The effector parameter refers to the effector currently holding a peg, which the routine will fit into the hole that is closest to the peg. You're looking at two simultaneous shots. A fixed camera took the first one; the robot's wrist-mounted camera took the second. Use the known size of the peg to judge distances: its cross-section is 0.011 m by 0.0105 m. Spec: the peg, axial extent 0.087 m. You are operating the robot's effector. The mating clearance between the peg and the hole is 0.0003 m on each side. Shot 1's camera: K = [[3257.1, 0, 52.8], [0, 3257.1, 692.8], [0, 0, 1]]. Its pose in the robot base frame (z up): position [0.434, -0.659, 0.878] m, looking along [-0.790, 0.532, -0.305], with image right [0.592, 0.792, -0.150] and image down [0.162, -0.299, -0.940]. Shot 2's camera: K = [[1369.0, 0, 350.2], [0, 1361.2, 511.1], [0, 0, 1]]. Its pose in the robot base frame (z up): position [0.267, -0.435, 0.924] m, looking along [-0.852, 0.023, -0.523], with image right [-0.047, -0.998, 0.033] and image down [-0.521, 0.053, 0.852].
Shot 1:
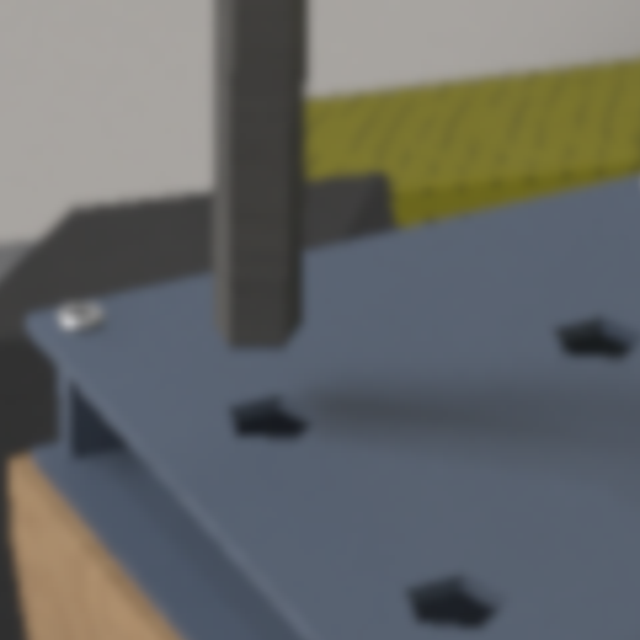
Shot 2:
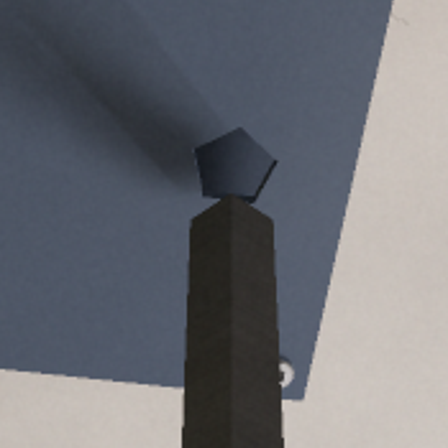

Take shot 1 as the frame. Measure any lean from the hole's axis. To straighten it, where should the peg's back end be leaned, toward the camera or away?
It should be leaned toward the camera.

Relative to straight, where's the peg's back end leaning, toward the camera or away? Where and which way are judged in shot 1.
It's leaning away from the camera.

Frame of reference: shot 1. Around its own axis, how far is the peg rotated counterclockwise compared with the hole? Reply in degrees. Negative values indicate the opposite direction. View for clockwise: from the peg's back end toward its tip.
10

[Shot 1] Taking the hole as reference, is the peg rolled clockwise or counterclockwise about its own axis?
counterclockwise

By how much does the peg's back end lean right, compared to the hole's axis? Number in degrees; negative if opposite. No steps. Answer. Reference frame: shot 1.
1

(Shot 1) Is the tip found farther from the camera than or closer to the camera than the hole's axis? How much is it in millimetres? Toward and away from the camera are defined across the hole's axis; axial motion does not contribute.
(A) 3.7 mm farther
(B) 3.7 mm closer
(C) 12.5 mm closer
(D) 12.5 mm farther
A

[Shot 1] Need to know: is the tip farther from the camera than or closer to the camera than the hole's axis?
farther
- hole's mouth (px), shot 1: [272, 418]
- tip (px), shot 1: [257, 335]
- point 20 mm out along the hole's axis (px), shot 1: [272, 270]
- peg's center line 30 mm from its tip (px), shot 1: [260, 101]
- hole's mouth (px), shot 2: [233, 168]
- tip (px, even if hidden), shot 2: [232, 228]
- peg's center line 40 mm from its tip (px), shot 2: [233, 411]
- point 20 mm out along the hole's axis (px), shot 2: [239, 241]
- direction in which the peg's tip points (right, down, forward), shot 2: [-0.07, -0.67, 0.74]
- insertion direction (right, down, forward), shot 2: [-0.10, -0.66, 0.75]
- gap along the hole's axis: 9.4 mm
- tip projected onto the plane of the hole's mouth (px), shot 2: [229, 194]
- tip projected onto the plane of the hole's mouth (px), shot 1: [257, 403]

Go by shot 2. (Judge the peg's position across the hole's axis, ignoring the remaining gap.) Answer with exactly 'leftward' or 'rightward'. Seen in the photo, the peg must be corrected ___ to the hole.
rightward

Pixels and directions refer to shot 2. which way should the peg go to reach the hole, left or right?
right
